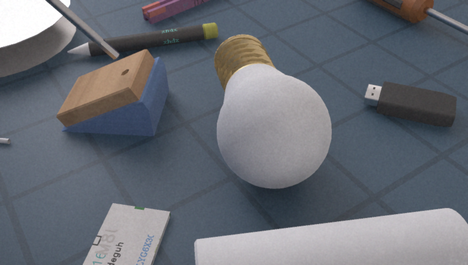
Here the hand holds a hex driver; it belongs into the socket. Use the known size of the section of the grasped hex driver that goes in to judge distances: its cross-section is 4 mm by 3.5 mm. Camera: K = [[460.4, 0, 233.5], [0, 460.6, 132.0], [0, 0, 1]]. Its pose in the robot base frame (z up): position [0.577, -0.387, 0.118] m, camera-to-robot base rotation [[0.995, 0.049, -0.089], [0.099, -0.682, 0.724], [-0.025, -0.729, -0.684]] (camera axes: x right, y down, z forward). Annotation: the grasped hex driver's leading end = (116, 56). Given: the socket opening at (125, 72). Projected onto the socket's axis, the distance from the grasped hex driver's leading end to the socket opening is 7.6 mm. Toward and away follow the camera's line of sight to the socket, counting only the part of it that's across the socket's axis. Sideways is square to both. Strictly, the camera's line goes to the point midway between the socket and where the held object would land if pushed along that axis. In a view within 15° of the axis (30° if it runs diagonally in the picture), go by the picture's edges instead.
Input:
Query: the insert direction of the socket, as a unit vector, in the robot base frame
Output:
[0.43, 0.00, -0.90]
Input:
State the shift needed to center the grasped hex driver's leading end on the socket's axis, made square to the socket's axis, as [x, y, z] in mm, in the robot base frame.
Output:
[0.0, -2.6, 0.0]
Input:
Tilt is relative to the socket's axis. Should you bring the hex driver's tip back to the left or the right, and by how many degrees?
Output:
The left, 11°
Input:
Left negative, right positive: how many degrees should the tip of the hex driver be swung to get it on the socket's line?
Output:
-11°
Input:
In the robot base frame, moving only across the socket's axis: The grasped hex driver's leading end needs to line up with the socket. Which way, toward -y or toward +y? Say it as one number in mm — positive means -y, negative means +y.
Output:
3
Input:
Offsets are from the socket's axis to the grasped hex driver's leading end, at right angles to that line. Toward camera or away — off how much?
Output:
2 mm away from the camera.
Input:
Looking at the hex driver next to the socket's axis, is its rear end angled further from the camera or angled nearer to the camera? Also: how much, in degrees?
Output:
1° nearer
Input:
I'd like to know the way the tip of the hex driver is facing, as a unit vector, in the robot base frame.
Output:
[0.56, 0.12, -0.82]
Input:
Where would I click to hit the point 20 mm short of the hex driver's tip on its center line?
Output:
(82, 26)
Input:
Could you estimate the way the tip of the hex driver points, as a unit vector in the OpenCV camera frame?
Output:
[0.59, 0.54, 0.60]
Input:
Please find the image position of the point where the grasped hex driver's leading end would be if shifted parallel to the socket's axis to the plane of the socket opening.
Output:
(126, 69)
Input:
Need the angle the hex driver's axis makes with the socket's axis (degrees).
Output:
11
